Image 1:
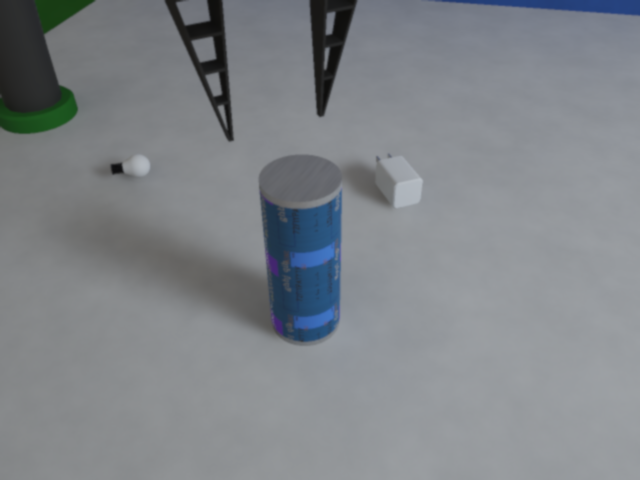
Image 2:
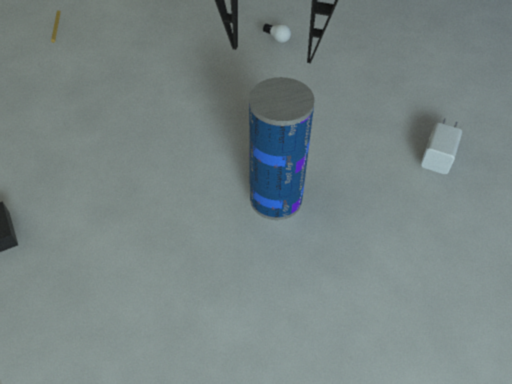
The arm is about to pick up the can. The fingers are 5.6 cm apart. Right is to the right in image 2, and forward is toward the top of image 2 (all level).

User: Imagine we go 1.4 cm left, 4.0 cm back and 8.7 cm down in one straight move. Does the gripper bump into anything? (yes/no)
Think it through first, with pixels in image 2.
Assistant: Path of the gripper's tip: (271, 54) to (252, 169)
Height above the table: 17.0 cm to 8.2 cm
After 4.0 cm, a finger hits the can at (298, 109).
Answer: yes
